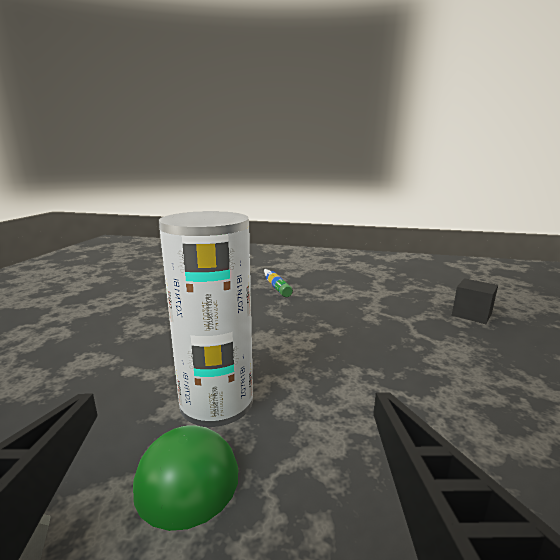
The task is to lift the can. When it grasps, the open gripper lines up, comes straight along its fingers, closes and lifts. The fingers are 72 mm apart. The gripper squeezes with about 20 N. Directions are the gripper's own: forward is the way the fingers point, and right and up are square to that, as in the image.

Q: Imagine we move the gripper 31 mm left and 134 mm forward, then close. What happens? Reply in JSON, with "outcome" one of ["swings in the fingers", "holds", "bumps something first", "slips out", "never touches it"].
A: {"outcome": "holds"}
